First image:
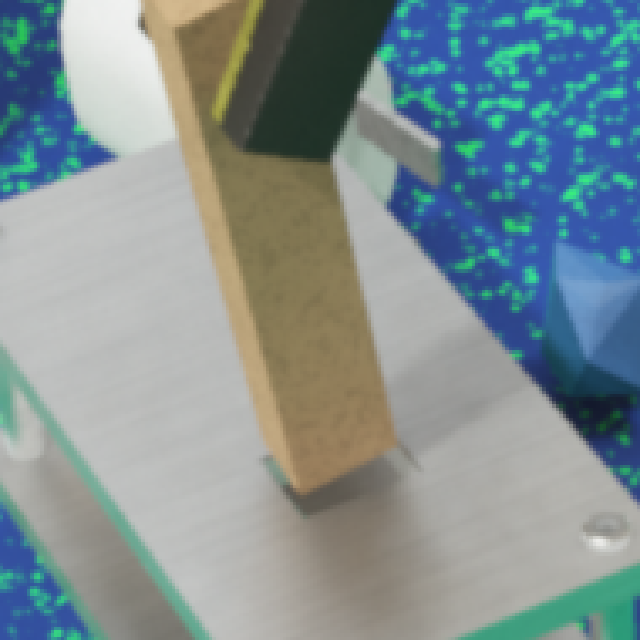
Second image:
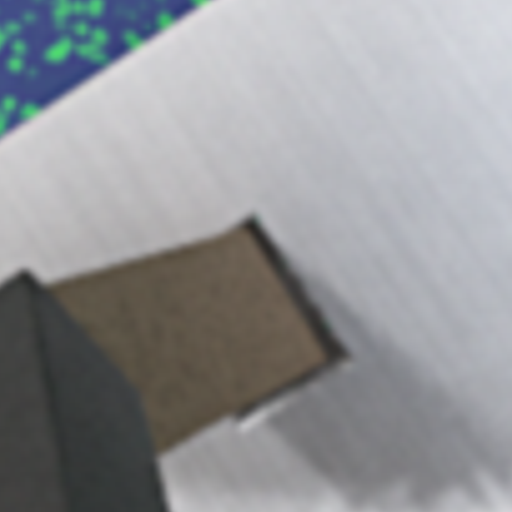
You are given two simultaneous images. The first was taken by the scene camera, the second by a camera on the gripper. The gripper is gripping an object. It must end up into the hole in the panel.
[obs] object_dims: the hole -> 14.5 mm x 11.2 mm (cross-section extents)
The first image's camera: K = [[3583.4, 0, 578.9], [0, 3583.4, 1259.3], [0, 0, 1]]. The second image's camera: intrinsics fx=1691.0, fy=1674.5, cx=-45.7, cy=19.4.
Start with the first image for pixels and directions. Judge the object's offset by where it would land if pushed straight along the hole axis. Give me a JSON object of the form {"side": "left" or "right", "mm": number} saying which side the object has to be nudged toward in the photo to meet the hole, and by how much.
{"side": "right", "mm": 0.8}
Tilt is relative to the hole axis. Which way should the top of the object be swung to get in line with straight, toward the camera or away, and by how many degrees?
Away from the camera, 9.6°
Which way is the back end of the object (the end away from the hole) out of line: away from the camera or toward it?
Toward it
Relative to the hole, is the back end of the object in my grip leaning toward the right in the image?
No
